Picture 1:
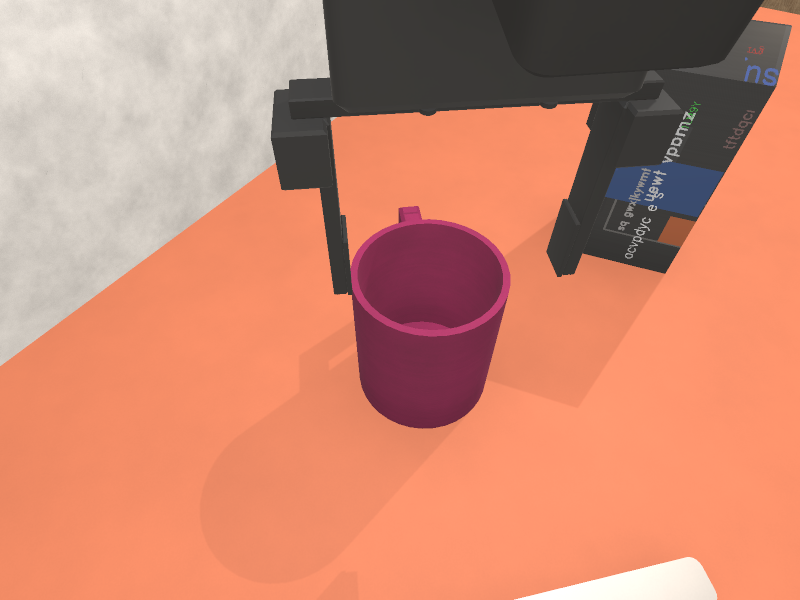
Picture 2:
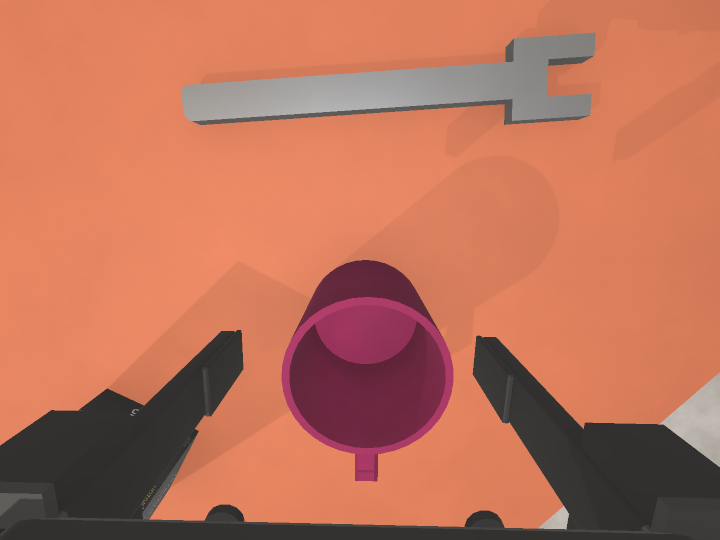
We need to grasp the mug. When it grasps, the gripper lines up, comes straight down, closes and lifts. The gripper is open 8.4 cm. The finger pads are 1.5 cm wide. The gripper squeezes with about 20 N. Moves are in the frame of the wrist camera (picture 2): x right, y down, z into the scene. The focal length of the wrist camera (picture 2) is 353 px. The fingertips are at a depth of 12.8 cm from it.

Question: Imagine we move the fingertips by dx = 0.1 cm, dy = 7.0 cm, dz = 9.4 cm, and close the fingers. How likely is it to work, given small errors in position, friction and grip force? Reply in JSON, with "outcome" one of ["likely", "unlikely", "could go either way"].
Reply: {"outcome": "likely"}

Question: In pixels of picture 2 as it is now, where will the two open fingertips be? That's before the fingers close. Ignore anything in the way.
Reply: (294, 426) and (427, 429)

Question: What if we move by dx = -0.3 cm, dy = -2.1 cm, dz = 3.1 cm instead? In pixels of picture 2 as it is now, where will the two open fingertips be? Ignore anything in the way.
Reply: (258, 288) and (444, 292)

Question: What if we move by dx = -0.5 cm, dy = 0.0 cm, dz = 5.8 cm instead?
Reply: (269, 324) and (428, 328)

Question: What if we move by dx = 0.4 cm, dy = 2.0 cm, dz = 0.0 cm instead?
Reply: (255, 405) and (486, 410)

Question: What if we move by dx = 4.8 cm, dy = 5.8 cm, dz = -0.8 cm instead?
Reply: (375, 523) and (621, 529)
